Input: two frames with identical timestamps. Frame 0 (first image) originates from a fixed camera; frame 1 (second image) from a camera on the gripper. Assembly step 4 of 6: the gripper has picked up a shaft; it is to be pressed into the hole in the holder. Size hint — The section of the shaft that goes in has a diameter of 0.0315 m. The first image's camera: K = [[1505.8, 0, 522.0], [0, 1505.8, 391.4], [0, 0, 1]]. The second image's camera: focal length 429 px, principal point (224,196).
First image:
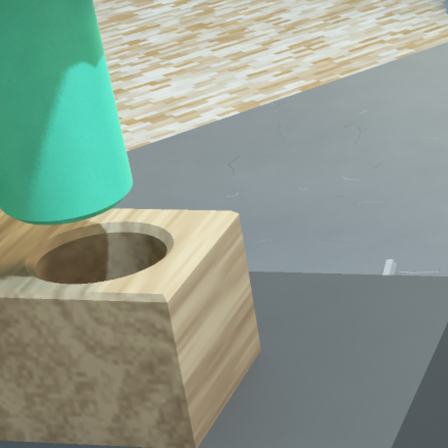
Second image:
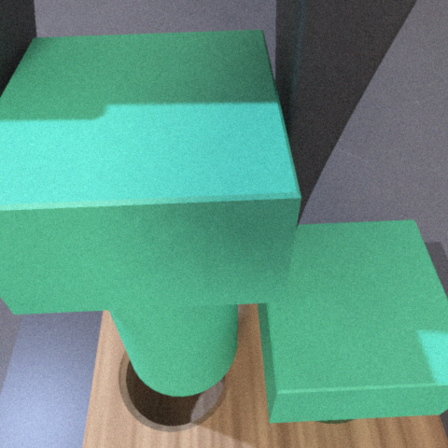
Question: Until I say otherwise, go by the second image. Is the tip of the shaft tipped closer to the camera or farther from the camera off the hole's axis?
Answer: Closer
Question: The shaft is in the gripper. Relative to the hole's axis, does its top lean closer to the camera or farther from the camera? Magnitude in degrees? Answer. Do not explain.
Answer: Farther, 3 degrees
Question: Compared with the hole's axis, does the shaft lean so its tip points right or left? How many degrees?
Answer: Left, 1 degree
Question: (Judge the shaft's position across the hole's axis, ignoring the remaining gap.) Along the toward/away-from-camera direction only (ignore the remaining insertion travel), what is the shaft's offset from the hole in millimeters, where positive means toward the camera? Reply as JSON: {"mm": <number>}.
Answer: {"mm": -1.2}
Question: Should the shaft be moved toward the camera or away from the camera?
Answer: toward the camera
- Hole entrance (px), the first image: (99,251)
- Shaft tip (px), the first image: (68,199)
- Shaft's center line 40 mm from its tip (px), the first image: (28,39)
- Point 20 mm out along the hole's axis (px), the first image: (83,175)
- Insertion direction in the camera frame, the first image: [0.05, 0.86, 0.50]
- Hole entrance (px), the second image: (175,368)
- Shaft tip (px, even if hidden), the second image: (184,343)
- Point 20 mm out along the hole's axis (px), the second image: (168,344)
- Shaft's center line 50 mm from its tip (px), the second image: (164,239)
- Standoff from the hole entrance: 14.9 mm
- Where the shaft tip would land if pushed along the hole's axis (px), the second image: (188,361)
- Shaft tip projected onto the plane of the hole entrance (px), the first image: (80,255)
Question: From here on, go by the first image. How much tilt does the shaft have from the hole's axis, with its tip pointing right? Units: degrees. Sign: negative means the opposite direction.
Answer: 1
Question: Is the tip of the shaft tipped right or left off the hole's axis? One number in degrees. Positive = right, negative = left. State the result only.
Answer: 1
